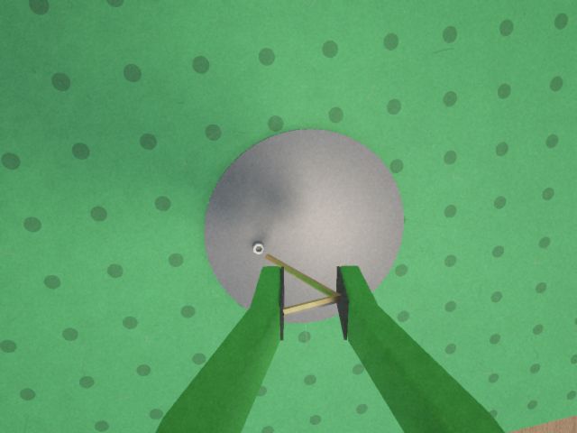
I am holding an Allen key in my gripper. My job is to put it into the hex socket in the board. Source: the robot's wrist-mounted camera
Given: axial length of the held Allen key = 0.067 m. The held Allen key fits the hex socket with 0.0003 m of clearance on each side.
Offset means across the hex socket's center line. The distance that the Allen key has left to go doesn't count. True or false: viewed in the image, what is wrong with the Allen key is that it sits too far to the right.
True

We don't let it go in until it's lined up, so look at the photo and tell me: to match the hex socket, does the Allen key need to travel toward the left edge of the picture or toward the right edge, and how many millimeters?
Toward the left edge, 3.3 mm

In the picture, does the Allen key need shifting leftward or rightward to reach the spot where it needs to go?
It needs shifting leftward.

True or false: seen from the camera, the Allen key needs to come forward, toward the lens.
True

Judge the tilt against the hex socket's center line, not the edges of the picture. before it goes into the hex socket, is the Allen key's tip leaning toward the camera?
no

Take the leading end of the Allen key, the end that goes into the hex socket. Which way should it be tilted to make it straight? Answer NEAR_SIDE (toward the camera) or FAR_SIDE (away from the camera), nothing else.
NEAR_SIDE

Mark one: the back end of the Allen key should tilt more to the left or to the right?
left

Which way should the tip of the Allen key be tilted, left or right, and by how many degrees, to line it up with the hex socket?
Right, 19 degrees

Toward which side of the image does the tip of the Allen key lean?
Left
